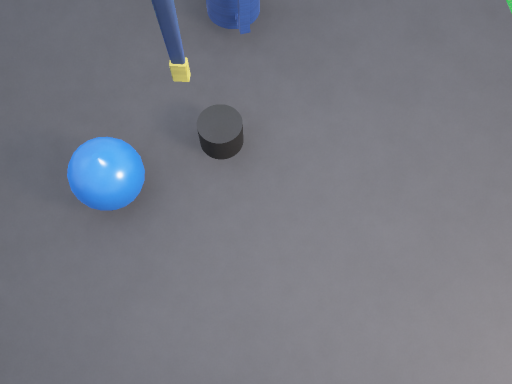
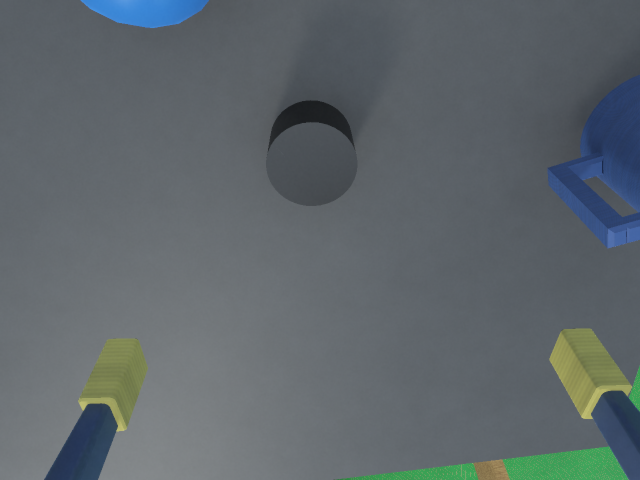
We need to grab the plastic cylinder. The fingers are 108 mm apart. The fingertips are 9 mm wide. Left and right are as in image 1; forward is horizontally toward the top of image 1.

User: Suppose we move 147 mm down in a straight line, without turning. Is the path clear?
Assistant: Yes
